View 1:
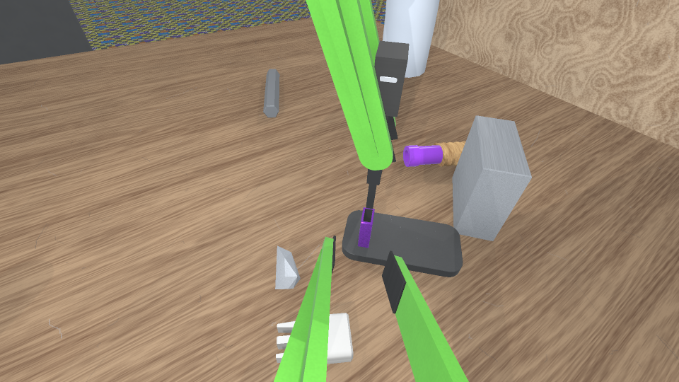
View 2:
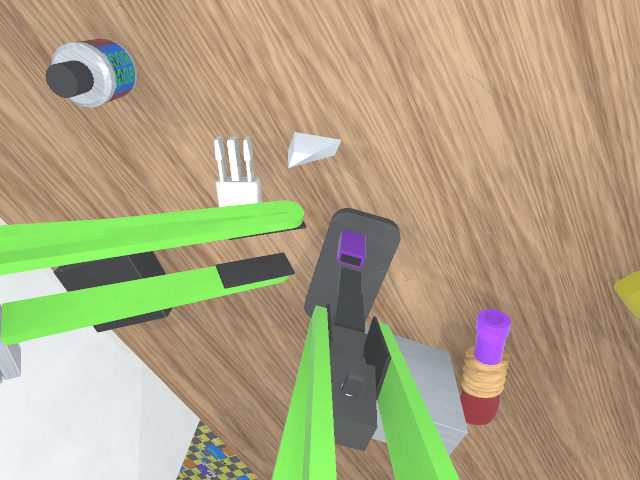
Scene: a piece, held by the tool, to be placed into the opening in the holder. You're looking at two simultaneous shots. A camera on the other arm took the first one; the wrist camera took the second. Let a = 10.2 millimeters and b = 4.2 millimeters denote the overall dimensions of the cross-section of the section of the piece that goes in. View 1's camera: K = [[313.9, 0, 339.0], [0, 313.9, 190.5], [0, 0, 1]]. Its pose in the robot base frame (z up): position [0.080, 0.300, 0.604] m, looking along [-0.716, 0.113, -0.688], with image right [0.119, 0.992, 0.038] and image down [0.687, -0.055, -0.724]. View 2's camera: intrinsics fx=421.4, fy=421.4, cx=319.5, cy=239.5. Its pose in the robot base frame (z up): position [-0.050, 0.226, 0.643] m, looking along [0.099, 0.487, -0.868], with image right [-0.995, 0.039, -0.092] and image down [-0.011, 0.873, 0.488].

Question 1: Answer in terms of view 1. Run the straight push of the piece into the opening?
Yes. It's lined up and straight, so guide it straight in.
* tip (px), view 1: (370, 202)
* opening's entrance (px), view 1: (367, 215)
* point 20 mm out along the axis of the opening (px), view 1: (371, 191)
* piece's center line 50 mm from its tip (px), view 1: (381, 129)
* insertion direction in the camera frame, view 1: [-0.04, 0.72, 0.69]
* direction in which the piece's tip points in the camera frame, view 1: [-0.04, 0.73, 0.69]
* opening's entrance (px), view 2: (350, 260)
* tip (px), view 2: (350, 272)
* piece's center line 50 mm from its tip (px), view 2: (346, 346)
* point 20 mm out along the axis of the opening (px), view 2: (349, 283)
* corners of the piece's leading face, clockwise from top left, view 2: (341, 266), (360, 272), (358, 278), (339, 273)
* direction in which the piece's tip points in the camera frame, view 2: [0.09, -0.49, 0.87]
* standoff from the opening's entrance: 1.12 cm
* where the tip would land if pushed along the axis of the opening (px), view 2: (350, 260)
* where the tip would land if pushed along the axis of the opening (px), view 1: (368, 215)
